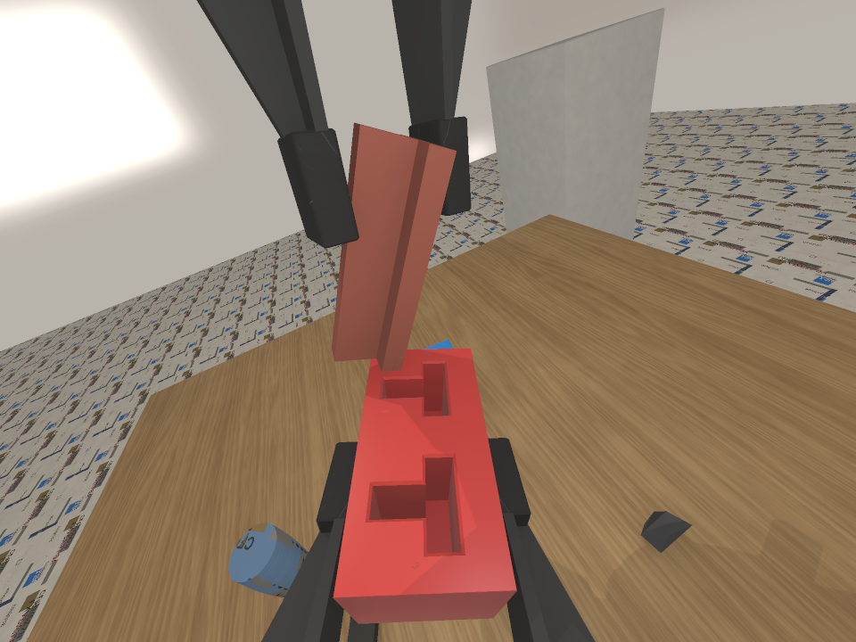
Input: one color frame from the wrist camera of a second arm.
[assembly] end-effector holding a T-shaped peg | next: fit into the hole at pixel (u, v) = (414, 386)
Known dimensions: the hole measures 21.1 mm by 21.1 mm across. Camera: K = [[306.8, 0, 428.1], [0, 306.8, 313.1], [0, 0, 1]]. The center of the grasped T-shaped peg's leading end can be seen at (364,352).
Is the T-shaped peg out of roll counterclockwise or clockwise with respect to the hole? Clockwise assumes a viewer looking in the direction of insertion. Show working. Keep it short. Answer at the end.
Across its leading end, its midline runs from (332,354) to (392,350)
Matched to the hole, that would run from (333,347) to (393,357)
So it's rolled about 20° counterclockwise
=> Counterclockwise

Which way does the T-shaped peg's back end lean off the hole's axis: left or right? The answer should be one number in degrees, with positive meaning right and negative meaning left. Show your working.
Leading end at (364,352)
50 mm back along its center line: (389,201)
If it were straight, that would be at (336,204)
The difference has a component of 52.3 px right
At about 4.12 px/mm, that's 52.3 / 4.12 = 12.7 mm
Its back end leans asin(12.7 / 50) = 15° that way, so its leading end points left
=> 15

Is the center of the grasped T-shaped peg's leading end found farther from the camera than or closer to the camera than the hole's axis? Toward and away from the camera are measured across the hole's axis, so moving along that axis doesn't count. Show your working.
Leading end at (364,352), hole at (414,386)
Gap along the axis ≈ 7.4 mm
Pushed straight in, it lands at (366,367)
Its miss has a component of 25.9 px farther from the camera
Scale that way ≈ 2.28 px/mm
Offset = 25.9 / 2.28 = 11.4 mm
=> Farther

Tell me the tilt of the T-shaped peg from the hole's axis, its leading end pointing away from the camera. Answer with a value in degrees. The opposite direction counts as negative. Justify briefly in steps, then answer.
If it were straight, the T-shaped peg would be seen about 45° from end-on
It's seen about 51° from end-on
Its back end leans 51 - 45 = 6° farther from the camera, so its leading end points closer to the camera
=> -6

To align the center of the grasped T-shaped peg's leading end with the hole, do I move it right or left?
Right

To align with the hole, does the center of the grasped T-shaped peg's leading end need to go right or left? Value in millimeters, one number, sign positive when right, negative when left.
15.4

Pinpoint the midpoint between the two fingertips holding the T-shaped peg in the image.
(393,223)

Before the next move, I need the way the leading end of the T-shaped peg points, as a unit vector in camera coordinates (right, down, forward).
[-0.23, 0.84, 0.49]
